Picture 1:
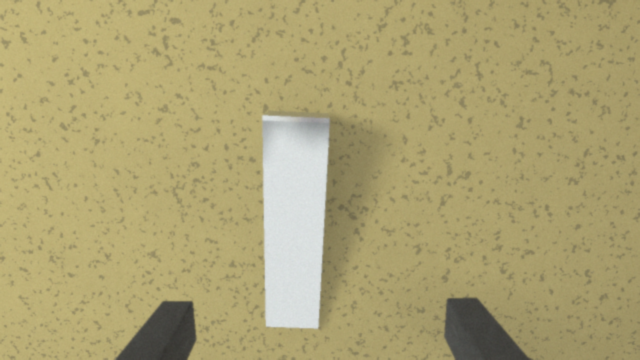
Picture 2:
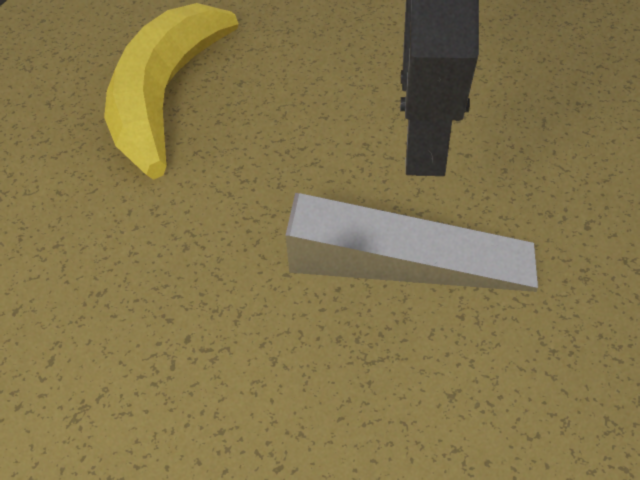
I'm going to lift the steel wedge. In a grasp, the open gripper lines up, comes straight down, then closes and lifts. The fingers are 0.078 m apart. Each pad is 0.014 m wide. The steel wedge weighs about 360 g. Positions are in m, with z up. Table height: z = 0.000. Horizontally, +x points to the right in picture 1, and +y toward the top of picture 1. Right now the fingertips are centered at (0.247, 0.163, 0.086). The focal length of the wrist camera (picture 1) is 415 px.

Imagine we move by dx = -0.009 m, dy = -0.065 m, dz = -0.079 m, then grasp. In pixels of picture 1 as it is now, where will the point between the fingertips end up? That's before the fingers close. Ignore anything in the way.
(301, 343)

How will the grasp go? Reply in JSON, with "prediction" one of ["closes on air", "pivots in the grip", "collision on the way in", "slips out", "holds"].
{"prediction": "closes on air"}

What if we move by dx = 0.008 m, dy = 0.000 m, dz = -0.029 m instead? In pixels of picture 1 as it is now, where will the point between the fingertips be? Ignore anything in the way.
(340, 276)
